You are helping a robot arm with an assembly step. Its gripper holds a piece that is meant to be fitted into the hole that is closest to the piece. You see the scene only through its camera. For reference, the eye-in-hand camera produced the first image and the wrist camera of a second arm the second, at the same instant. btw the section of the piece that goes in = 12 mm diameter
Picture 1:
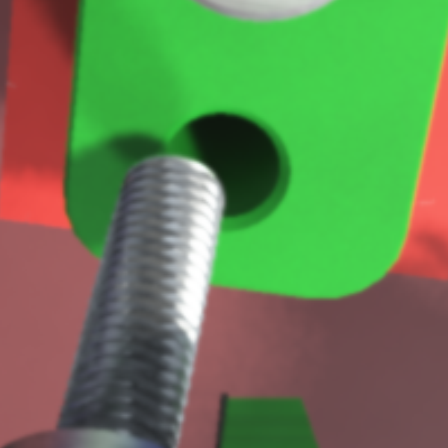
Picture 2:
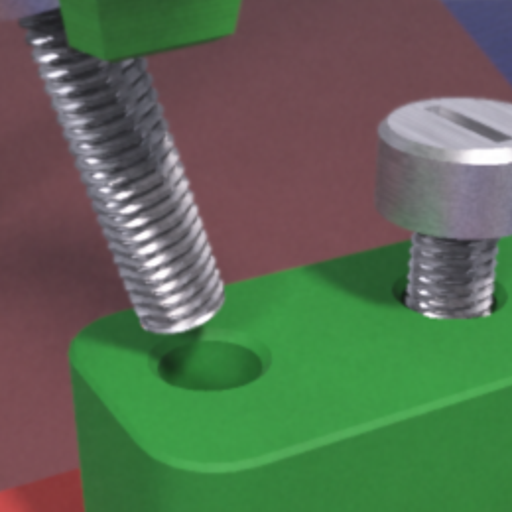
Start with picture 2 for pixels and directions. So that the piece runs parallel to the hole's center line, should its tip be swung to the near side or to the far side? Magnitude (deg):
Near side, 5 degrees

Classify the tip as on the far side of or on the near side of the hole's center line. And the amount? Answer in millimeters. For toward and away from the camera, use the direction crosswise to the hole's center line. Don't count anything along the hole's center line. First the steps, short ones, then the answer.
Picture 2: tip at x=183, y=308, hole at x=209, y=358
Picture 1: tip at x=173, y=191, hole at x=221, y=170
Let g be the gap along the axis, d the offset away from picture 2's camera, and s the offset to the right in picture 2
s ≈ -3.2 mm
In picture 2 it looks 6.4 mm out along the axis: 0.86 g + 0.5 d + 0.01 s = 6.4
In picture 1 it looks -5.1 mm across the axis (right is positive): -0.9 d + 0.44 s = -5.1
Solving: g = 5.1 mm, d = 4.1 mm
Answer: Far side, 4.1 mm
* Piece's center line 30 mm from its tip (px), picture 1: x=127, y=392
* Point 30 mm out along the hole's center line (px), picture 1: x=204, y=298
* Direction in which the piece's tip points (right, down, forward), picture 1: [0.08, -0.67, 0.73]
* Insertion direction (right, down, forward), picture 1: [0.00, -0.45, 0.89]
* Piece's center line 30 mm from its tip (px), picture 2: x=103, y=95
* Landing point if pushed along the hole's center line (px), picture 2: x=184, y=343
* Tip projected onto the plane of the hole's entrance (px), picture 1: x=177, y=172

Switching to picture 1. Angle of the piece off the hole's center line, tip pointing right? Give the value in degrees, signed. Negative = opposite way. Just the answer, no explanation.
+2

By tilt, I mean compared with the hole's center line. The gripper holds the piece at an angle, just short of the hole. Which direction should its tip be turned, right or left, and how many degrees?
Left, 2 degrees
